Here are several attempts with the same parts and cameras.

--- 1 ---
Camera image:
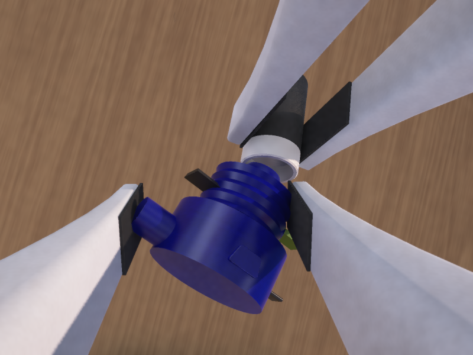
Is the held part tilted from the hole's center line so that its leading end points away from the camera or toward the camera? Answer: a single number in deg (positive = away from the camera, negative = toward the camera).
0

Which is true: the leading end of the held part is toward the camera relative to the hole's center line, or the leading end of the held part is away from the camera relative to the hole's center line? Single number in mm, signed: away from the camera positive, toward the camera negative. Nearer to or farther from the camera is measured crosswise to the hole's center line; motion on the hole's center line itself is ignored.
-1.5

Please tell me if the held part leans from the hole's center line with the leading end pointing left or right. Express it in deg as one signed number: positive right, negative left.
17

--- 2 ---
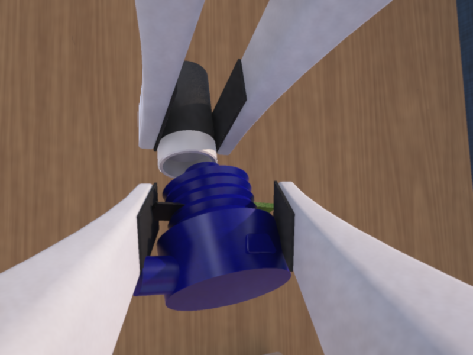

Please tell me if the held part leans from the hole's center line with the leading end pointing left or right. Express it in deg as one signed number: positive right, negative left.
-6
